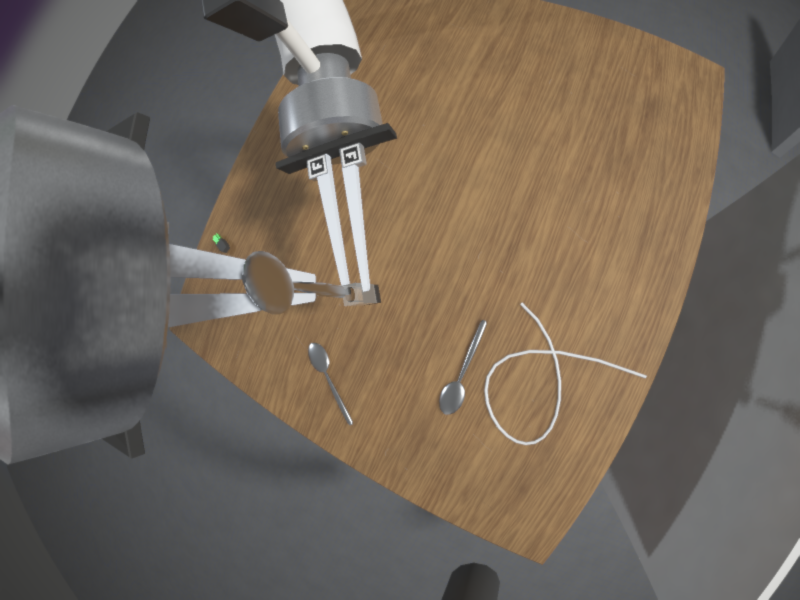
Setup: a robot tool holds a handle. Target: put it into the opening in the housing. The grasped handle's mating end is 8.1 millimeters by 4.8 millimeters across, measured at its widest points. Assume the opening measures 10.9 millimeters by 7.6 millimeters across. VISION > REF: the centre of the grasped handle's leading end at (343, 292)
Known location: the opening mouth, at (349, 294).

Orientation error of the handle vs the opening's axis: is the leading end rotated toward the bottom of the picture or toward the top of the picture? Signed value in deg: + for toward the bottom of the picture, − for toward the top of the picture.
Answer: 1.8
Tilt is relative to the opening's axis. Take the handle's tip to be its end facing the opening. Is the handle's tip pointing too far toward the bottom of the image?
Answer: Yes
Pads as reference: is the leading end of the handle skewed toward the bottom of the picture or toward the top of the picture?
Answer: Down
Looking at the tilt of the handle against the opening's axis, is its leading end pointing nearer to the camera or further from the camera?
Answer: Further
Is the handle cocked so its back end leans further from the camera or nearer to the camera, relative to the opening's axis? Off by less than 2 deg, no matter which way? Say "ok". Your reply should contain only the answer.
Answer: Nearer
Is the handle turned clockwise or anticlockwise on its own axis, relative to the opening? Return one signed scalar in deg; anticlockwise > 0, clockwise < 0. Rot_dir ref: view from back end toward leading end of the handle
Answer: 3.7
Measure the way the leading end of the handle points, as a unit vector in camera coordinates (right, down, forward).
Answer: [0.18, 0.03, 0.98]
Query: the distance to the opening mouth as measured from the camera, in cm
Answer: 26.4 cm
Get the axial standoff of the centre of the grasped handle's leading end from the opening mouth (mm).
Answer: 14.1 mm
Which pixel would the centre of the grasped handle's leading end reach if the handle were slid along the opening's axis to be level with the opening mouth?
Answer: (351, 292)
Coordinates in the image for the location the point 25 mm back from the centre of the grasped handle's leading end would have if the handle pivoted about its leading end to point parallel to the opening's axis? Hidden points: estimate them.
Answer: (325, 291)
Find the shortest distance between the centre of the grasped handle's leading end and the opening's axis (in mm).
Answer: 2.2 mm
